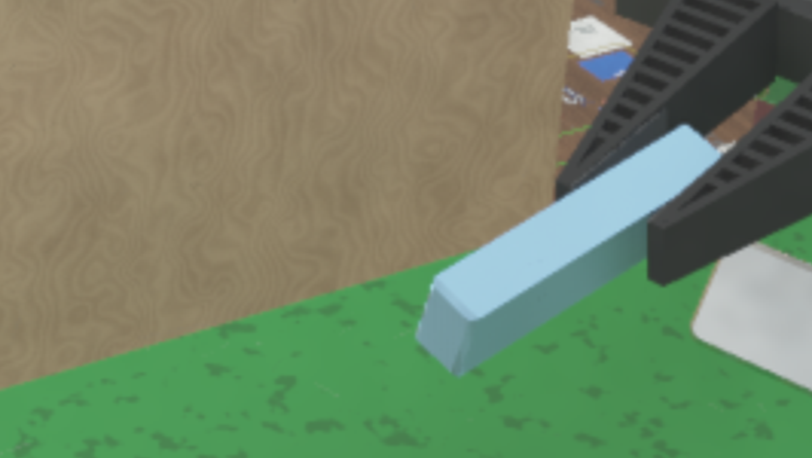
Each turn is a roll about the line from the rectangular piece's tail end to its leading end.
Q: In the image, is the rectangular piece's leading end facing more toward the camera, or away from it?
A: toward

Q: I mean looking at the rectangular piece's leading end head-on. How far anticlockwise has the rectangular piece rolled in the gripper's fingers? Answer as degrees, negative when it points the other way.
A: -18

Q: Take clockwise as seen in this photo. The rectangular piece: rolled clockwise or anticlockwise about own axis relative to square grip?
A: clockwise

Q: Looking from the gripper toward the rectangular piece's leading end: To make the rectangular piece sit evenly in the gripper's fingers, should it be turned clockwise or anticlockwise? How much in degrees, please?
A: clockwise, 18°
